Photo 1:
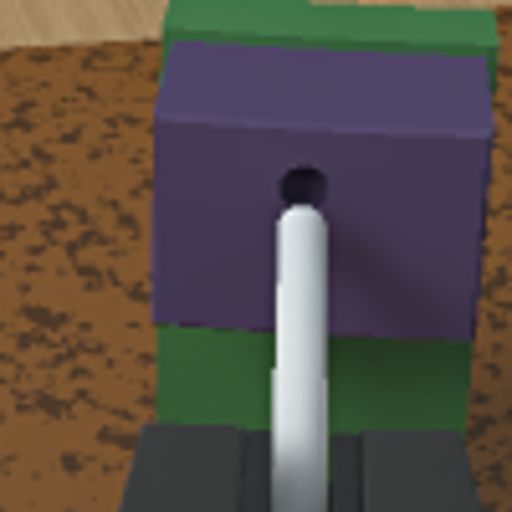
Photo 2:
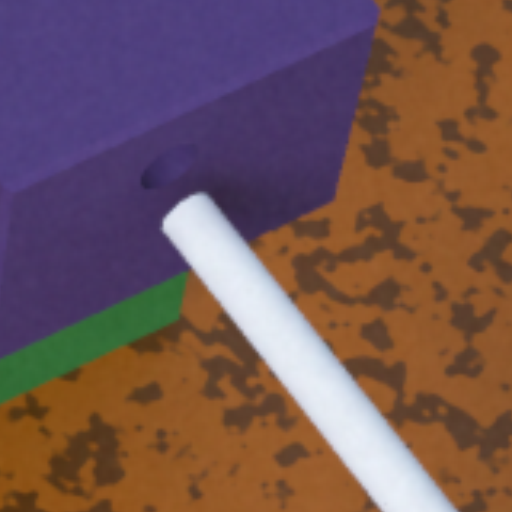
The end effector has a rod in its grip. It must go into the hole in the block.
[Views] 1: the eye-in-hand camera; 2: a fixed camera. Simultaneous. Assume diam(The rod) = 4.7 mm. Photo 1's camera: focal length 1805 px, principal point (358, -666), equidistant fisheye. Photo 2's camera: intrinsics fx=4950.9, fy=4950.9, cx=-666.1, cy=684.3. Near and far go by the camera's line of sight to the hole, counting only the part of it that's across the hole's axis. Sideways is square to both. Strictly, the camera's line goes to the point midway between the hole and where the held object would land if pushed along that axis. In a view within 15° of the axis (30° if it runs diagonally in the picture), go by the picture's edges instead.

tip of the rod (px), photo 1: (301, 225)
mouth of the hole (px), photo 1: (304, 188)
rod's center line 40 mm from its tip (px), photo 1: (300, 444)
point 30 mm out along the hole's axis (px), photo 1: (290, 339)
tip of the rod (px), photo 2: (186, 213)
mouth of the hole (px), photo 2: (169, 166)
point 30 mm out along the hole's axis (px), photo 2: (362, 435)
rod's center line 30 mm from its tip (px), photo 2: (392, 476)
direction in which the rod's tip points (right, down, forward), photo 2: [-0.49, -0.76, 0.43]
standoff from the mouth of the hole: 3.3 mm
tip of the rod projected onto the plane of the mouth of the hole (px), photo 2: (165, 184)
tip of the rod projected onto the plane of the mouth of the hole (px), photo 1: (303, 210)
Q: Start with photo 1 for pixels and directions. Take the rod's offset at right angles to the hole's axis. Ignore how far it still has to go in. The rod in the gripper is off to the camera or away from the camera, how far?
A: Away from the camera, 2.8 mm.
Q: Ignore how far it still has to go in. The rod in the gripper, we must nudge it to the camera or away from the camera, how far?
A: To the camera, 2.8 mm.
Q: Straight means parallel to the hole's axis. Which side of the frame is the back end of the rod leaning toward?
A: Right
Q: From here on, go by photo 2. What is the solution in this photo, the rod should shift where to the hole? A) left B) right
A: B
